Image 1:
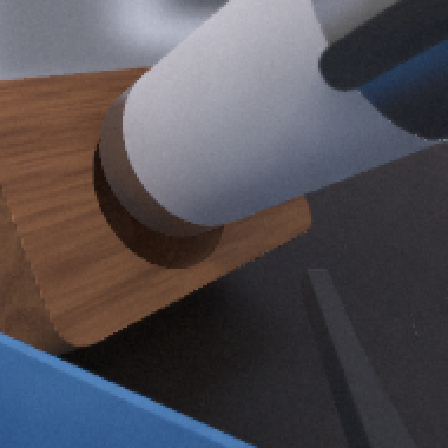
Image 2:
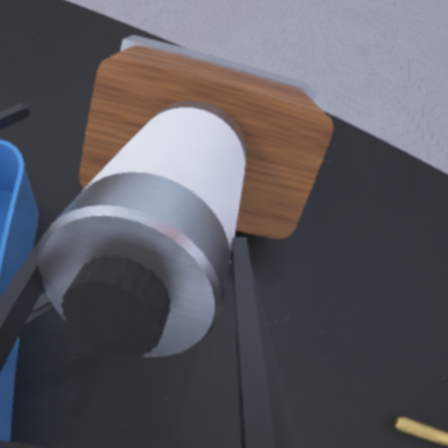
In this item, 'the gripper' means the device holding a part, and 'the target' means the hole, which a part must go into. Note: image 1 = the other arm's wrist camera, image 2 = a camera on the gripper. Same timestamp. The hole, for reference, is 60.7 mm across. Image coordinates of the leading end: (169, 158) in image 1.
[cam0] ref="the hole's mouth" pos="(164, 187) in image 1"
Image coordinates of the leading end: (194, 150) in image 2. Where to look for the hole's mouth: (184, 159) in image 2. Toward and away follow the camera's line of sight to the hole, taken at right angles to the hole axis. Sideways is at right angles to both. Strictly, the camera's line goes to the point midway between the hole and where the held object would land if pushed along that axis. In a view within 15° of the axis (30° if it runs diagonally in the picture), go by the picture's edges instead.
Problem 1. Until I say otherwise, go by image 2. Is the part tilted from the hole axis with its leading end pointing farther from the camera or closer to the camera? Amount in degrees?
1.4° closer
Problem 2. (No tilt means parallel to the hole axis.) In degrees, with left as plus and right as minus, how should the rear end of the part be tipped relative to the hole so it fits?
-7.0°
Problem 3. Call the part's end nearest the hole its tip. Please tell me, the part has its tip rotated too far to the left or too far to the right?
Too far to the right.
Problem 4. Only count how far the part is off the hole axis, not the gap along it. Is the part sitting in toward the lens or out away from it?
in
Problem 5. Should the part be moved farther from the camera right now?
Yes
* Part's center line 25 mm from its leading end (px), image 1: (209, 135)
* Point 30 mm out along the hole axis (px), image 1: (218, 156)
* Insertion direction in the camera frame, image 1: [-0.63, 0.40, 0.67]
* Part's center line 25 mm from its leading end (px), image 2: (186, 167)
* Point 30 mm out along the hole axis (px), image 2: (180, 180)
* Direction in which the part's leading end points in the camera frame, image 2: [0.12, -0.34, 0.93]
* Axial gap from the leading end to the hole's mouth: 4 mm
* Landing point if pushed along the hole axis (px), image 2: (194, 147)
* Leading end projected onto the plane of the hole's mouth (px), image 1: (162, 163)
